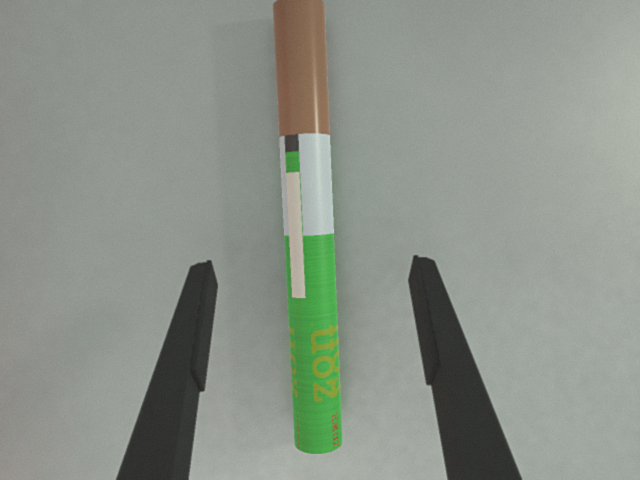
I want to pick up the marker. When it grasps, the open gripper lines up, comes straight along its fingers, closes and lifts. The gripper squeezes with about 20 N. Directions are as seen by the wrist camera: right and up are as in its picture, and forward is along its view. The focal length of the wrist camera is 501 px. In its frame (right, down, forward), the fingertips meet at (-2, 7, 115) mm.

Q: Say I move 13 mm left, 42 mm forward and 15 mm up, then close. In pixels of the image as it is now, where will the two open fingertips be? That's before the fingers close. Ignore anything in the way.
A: (200, 215) and (344, 212)

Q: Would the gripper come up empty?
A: No.

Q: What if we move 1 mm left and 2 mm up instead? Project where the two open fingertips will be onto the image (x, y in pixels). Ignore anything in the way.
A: (212, 263) and (408, 258)

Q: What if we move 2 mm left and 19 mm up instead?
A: (206, 187) and (401, 183)

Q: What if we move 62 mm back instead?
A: (92, 310) and (514, 299)

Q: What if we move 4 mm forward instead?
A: (218, 271) and (407, 266)

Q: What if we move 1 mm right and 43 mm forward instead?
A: (247, 263) and (389, 260)

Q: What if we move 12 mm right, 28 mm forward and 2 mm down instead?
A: (277, 274) and (433, 270)
